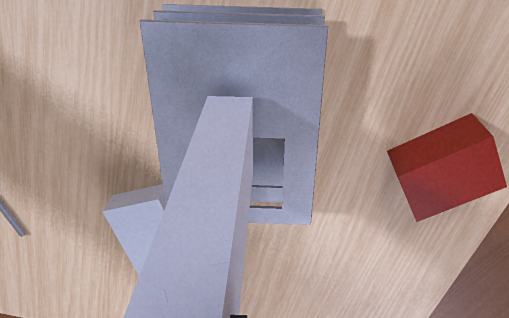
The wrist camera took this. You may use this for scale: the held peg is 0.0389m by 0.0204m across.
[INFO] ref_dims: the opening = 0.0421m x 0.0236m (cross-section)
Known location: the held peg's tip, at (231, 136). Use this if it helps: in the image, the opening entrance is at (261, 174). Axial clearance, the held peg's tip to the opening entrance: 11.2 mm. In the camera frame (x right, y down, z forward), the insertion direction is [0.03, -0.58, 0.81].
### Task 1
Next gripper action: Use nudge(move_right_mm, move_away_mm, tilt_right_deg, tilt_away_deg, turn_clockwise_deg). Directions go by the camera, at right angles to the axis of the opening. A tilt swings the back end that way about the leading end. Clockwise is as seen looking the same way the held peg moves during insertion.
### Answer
nudge(18.1, 23.2, -1, 0, 0)
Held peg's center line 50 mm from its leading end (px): (220, 189)
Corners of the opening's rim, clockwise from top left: (238, 137), (284, 138), (282, 208), (239, 207)
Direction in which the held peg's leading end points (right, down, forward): [0.01, -0.59, 0.81]
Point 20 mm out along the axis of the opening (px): (259, 193)
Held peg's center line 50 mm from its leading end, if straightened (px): (217, 188)
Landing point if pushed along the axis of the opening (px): (233, 127)
